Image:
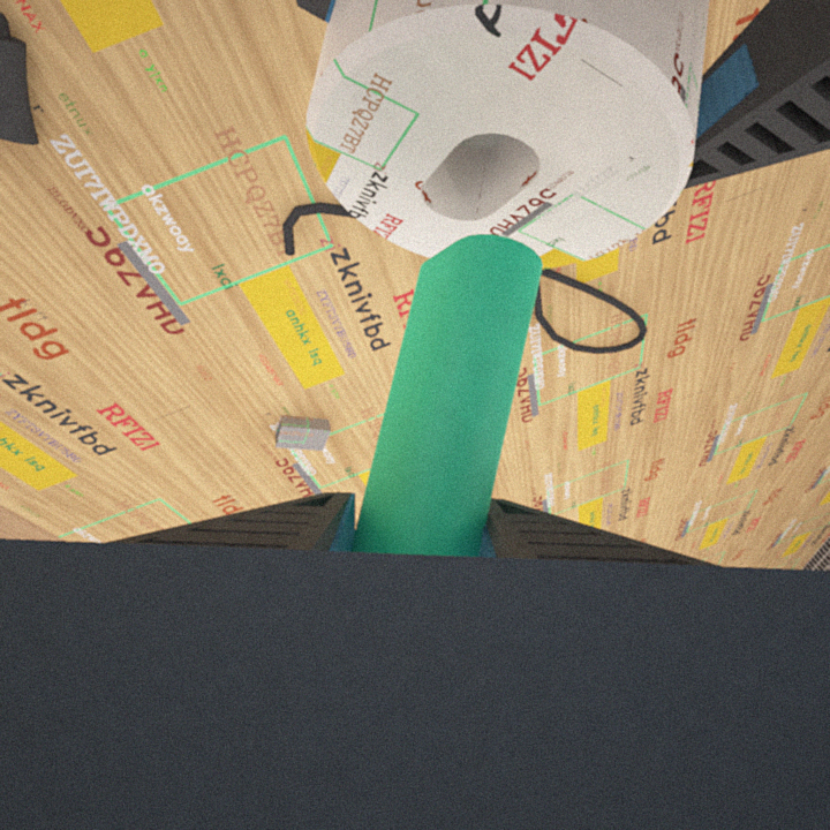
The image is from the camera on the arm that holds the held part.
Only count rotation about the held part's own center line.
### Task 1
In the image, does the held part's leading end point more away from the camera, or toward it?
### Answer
away

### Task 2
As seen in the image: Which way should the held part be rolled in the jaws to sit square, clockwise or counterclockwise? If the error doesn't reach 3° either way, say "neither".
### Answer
counterclockwise
